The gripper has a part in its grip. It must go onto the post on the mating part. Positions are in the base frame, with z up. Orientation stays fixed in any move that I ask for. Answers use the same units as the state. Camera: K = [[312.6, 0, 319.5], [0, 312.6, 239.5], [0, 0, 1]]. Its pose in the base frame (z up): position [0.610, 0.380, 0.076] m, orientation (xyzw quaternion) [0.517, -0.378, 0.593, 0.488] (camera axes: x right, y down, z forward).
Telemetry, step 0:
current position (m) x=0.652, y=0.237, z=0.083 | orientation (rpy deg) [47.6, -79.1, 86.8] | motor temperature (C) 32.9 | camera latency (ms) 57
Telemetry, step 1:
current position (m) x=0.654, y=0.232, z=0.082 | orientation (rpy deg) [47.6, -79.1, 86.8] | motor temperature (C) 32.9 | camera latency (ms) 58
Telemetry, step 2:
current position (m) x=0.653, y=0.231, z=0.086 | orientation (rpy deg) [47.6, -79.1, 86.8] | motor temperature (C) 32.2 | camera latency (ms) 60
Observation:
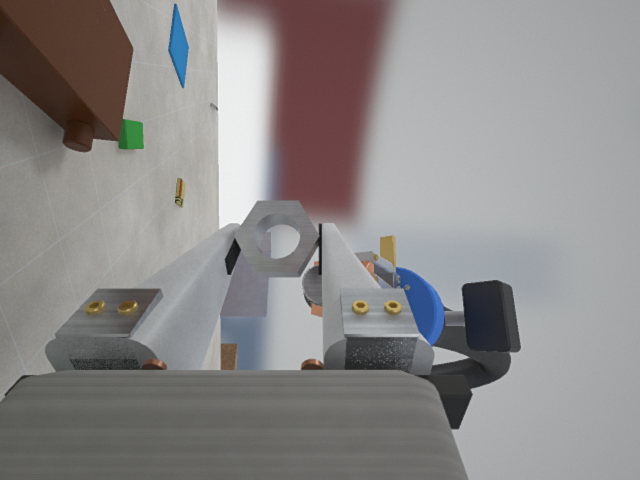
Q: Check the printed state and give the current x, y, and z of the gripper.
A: x=0.653, y=0.231, z=0.086

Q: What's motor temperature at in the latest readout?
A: 32.2 C

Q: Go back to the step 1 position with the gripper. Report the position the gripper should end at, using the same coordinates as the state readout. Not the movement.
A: x=0.654, y=0.232, z=0.082

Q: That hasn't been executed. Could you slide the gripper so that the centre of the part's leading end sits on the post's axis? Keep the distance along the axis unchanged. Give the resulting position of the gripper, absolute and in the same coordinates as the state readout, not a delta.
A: x=0.635, y=0.235, z=0.106

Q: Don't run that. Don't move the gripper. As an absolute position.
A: x=0.653, y=0.231, z=0.086
